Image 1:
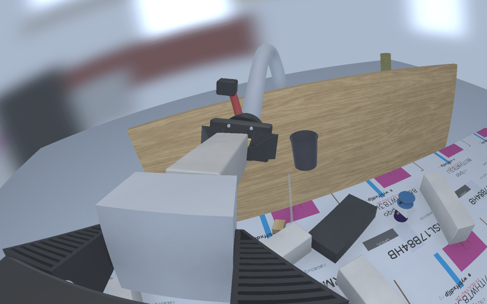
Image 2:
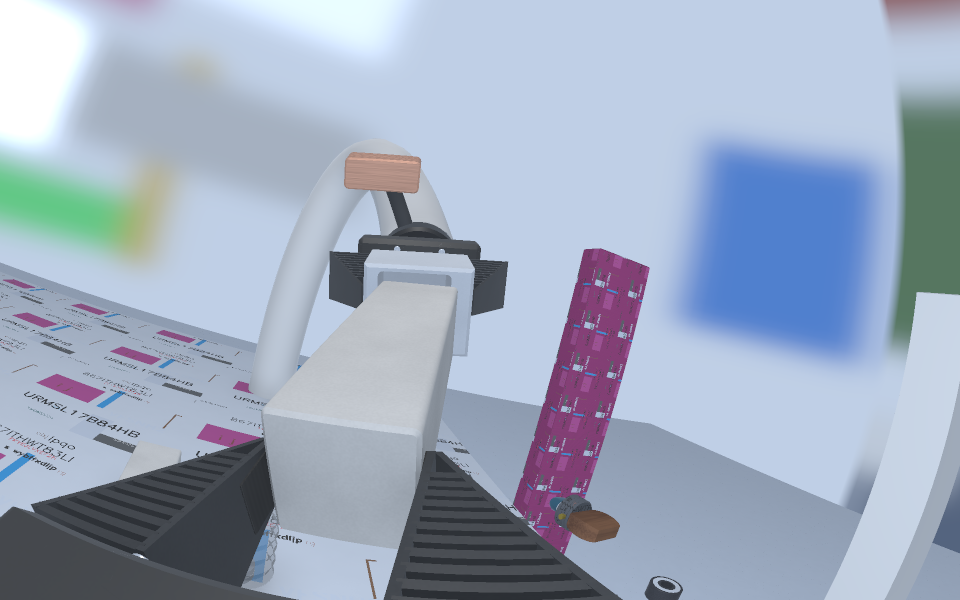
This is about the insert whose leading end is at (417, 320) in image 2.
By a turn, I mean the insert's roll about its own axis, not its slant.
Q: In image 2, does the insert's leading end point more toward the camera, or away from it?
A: away
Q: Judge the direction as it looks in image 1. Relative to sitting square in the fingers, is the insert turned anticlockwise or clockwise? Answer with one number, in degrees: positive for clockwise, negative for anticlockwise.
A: -4
